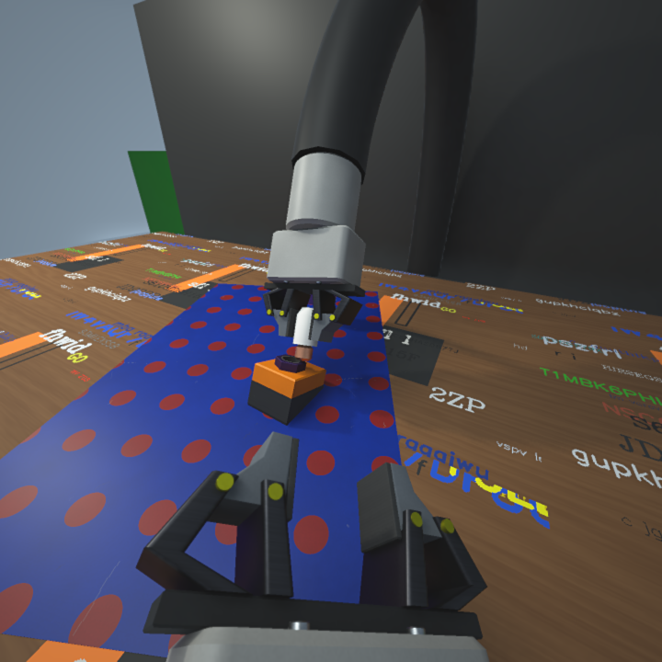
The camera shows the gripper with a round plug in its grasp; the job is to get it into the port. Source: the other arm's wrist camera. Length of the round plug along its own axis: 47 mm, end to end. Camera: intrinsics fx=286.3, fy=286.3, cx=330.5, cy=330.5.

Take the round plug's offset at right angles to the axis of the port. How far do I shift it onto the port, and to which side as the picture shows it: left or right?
10.4 mm to the left
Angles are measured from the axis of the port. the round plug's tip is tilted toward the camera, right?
yes
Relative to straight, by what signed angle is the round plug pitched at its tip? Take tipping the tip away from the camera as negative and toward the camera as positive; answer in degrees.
+13.0°
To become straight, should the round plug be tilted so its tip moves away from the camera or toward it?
It should be tilted so its tip moves away from the camera.
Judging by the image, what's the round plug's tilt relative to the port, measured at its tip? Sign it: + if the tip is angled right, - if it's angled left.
3.6°
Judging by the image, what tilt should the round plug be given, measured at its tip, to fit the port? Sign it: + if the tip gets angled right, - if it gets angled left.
-3.6°
